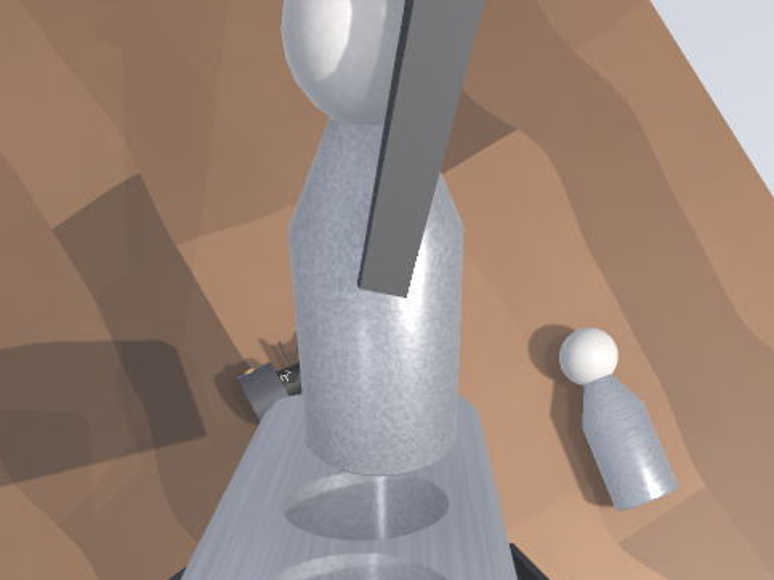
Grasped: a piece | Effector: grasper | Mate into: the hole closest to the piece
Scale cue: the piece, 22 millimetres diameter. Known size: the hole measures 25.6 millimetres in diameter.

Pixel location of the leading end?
(381, 435)
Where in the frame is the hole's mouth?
(366, 502)
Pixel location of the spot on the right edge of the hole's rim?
(448, 500)
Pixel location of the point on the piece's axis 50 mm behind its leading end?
(372, 60)
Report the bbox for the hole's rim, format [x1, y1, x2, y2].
[282, 471, 448, 540]
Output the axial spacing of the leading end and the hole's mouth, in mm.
12 mm
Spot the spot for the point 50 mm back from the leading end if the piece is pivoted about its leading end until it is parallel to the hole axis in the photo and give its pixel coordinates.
(371, 56)
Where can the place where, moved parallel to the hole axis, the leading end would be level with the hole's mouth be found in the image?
(383, 507)
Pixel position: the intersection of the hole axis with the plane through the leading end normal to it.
(363, 431)
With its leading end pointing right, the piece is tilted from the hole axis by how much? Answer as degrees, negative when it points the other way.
0
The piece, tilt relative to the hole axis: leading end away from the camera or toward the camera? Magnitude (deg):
away, 13°
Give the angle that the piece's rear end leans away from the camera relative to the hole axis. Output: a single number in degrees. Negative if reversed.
-13
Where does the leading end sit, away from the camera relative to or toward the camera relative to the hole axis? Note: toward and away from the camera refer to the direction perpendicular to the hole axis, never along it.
toward
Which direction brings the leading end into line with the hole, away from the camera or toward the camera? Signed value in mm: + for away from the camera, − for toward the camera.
2
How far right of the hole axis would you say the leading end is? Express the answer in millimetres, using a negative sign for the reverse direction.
3
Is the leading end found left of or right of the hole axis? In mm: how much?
right, 3 mm
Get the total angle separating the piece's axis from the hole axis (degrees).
13°
